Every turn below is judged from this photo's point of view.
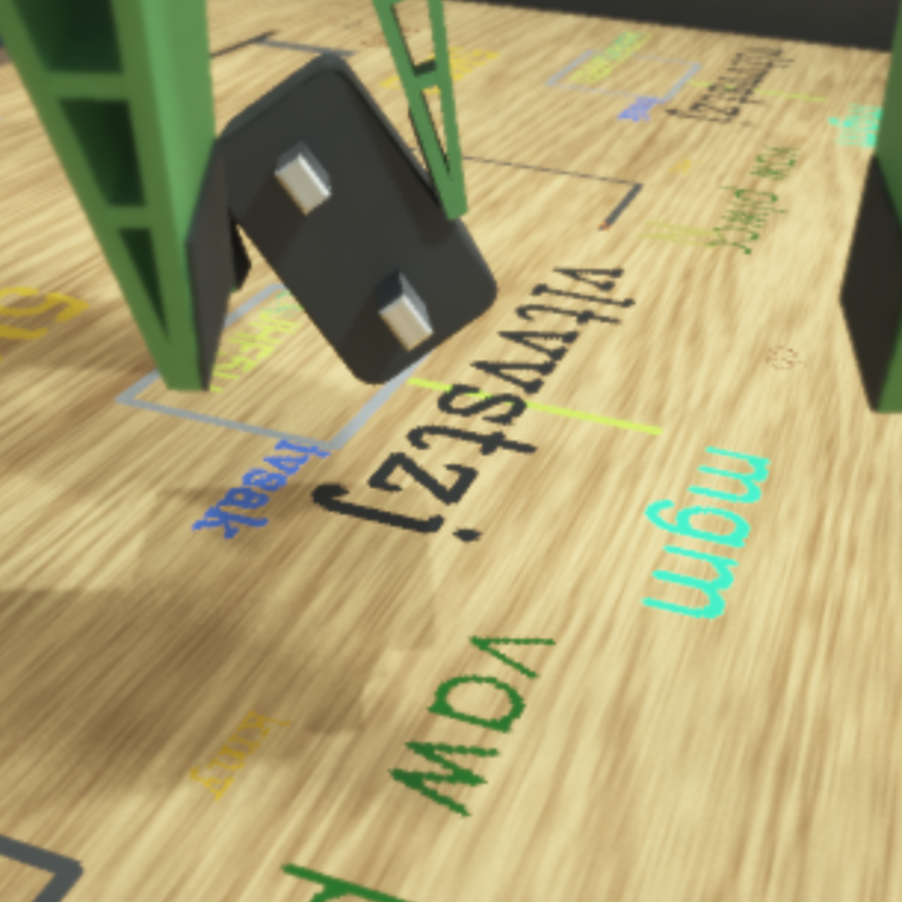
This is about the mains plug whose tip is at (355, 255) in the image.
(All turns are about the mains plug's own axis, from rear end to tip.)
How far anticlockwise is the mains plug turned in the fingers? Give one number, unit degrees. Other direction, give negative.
+17

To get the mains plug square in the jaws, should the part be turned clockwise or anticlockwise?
clockwise
